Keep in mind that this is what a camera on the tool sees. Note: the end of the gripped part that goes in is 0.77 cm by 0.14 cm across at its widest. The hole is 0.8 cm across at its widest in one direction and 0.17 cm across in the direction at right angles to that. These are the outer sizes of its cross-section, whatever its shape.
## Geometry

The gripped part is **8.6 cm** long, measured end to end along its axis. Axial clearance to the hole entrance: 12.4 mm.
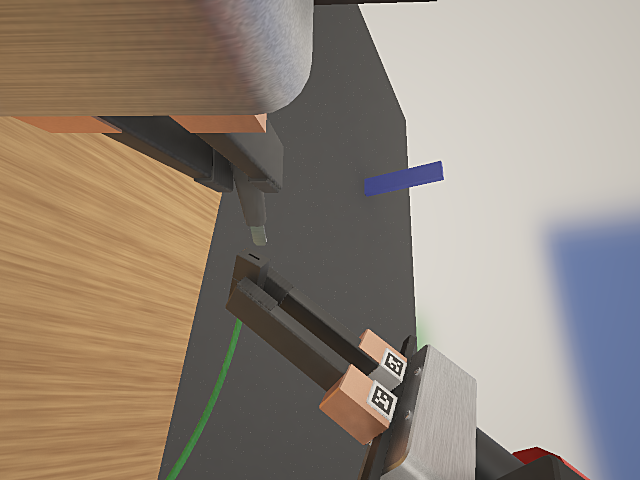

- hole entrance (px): (254, 256)
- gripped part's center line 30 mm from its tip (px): (252, 202)
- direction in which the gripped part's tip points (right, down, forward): [0.03, 0.78, 0.63]
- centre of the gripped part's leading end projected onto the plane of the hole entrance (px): (256, 261)
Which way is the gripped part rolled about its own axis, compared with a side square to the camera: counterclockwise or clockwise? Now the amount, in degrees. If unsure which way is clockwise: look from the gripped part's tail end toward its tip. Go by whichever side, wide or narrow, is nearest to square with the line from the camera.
Hard to tell from this view: probably between 32° clockwise and 1° counterclockwise. A closer look or another angle would help.
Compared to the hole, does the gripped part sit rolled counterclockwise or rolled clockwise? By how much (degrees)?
Hard to tell from this view: probably between 3° clockwise and 30° counterclockwise. I'd look again from closer, or from another side.
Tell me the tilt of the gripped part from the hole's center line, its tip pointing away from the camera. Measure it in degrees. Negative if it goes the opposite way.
8
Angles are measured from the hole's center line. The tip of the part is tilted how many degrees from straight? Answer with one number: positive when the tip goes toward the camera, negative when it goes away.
-8°
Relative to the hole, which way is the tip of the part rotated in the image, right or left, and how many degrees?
Right, 18 degrees
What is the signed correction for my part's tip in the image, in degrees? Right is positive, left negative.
-18°
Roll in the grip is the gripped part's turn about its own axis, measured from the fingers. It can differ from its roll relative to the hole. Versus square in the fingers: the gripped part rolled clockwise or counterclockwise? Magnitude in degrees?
Unclear from this view: probably between 10° clockwise and 22° counterclockwise. I'd look again from closer, or from another side.
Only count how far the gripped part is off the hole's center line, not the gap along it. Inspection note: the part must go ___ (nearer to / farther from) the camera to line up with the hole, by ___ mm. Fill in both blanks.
Farther from, 4.2 mm
